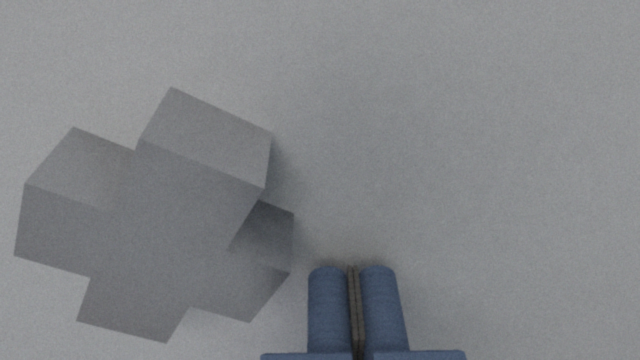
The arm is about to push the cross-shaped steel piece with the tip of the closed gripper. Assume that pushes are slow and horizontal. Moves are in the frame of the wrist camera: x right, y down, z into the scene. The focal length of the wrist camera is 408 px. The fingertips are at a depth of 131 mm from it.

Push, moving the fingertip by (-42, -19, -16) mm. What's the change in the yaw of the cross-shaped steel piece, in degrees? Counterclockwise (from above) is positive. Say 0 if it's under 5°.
0
